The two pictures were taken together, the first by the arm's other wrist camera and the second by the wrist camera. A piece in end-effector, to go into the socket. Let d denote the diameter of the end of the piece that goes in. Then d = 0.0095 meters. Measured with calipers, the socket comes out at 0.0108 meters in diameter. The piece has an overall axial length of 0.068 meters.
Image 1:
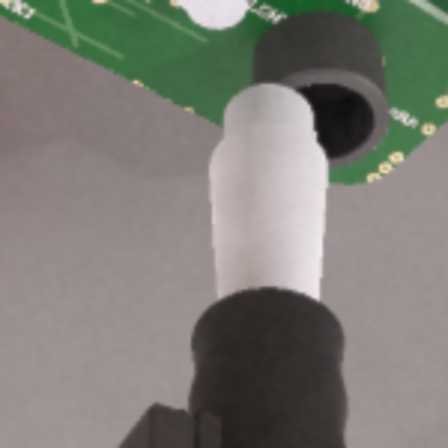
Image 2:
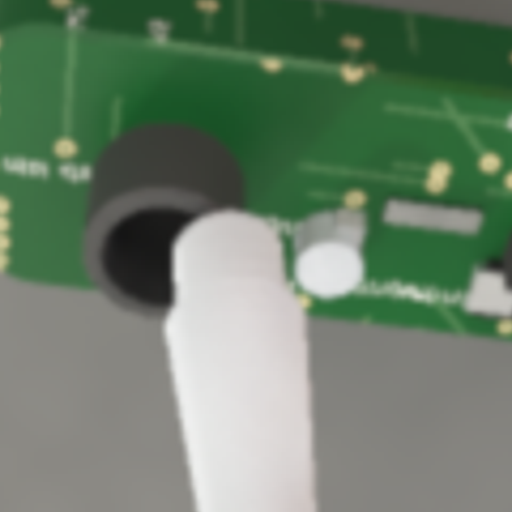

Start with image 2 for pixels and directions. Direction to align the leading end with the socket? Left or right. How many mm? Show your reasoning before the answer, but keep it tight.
Leading end at (227,250), socket at (164,258)
Gap along the axis ≈ 0.8 mm
Pushed straight in, it lands at (227,244)
Its miss has a component of 62.8 px right
Scale that way ≈ 11.25 px/mm
Offset = 62.8 / 11.25 = 5.6 mm
Answer: Left, 5.6 mm
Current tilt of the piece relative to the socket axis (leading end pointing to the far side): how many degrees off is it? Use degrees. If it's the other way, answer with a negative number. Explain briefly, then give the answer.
If it were straight, the piece would be seen about 38° from end-on
It's seen about 45° from end-on
Its back end leans 45 - 38 = 7° to the far side, so its leading end points to the near side
Answer: -7
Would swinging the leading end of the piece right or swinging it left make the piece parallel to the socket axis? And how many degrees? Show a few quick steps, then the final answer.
Leading end at (227,250)
20 mm back along its center line: (247,427)
If it were straight, that would be at (225,409)
The difference has a component of 24.3 px right
At about 12.45 px/mm, that's 24.3 / 12.45 = 2.0 mm
Its back end leans asin(2.0 / 20) = 6° that way, so its leading end points left
Answer: Right, 6 degrees
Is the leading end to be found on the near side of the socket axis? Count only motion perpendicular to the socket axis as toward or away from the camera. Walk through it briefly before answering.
Image 2: leading end at (227,250), socket at (164,258)
Image 1: leading end at (268,119), socket at (322,122)
Let g be the gap along the axis, d the offset away from image 2's camera, and s the offset to the right in image 2
s ≈ 5.6 mm
In image 2 it looks -1.1 mm out along the axis: 0.62 g + 0.78 d - 0.03 s = -1.1
In image 1 it looks -0.8 mm out along the axis: 0.68 g - 0.59 d - 0.44 s = -0.8
Solving: g = 0.8 mm, d = -1.9 mm
Answer: Yes
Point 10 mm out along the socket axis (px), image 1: (327,189)
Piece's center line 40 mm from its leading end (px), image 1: (268,394)
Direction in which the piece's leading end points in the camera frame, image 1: [0.03, -0.68, 0.73]
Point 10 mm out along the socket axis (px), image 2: (159,333)
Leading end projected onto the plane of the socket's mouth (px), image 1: (268,114)
